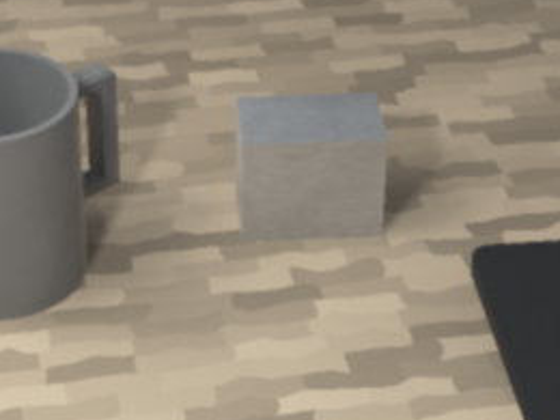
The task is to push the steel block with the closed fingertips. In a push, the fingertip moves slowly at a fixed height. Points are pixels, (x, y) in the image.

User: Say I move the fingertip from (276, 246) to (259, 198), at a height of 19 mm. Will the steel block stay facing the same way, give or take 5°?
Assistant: No.
